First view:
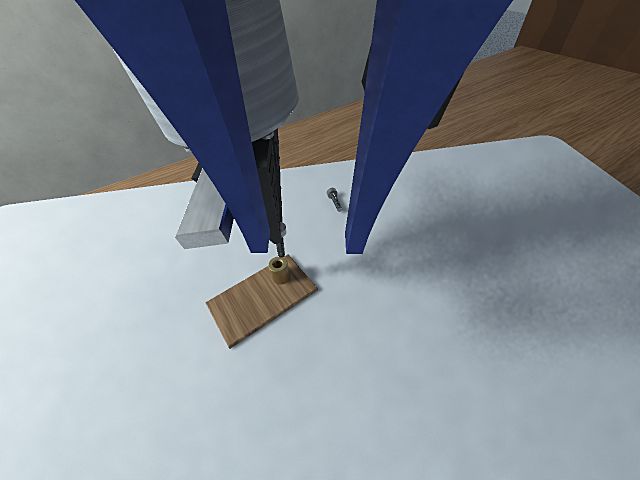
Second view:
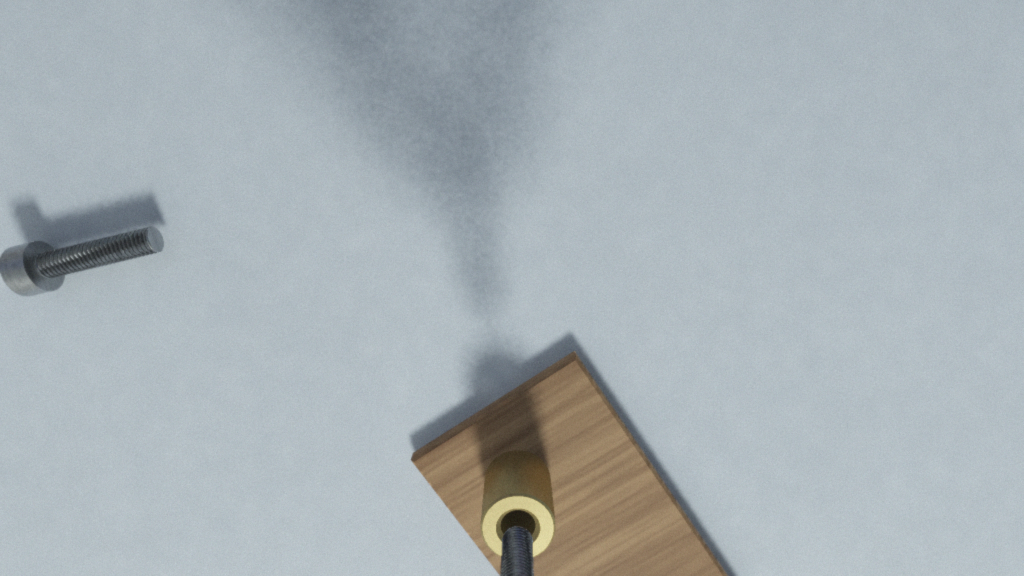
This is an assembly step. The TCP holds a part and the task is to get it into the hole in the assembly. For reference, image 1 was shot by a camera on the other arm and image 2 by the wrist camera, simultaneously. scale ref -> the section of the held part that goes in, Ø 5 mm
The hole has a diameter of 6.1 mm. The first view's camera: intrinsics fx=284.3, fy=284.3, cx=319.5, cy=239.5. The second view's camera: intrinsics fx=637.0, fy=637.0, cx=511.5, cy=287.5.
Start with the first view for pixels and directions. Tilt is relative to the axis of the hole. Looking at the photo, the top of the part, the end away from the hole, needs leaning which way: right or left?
left

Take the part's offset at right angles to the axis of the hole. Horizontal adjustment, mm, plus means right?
-4 mm

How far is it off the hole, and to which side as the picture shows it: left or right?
4 mm to the right
